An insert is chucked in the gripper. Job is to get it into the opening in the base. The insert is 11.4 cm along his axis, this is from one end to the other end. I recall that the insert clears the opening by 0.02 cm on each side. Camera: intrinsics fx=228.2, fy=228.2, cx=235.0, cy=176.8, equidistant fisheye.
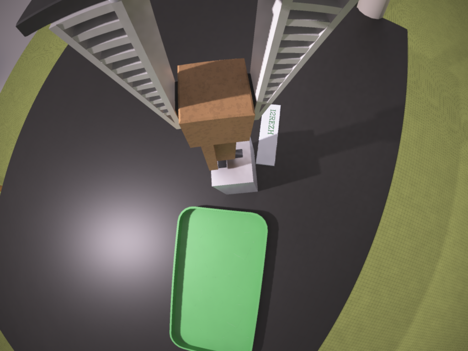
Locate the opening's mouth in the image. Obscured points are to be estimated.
[229, 154]
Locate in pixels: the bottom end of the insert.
[221, 156]
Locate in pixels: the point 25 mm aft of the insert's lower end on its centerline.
[220, 147]
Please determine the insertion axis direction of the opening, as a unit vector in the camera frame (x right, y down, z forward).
[0.16, 0.18, 0.97]
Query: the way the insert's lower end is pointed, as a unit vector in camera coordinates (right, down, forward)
[-0.03, 0.21, 0.98]
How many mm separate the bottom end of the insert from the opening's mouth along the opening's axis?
Can't tell exactly from this far: roughly 0 to 16 mm. A closer look would settle it.
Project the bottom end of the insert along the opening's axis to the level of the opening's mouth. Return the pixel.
[223, 159]
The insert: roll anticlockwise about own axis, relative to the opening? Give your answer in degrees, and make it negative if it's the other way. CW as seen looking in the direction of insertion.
3
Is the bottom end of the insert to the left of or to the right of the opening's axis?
Left
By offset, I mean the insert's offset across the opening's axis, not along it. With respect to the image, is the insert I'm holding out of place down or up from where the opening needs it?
down
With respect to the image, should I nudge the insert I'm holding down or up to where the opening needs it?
up
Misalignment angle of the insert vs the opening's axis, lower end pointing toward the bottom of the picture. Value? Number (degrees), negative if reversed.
1
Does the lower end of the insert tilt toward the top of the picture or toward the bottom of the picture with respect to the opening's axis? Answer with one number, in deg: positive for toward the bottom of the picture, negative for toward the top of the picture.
1
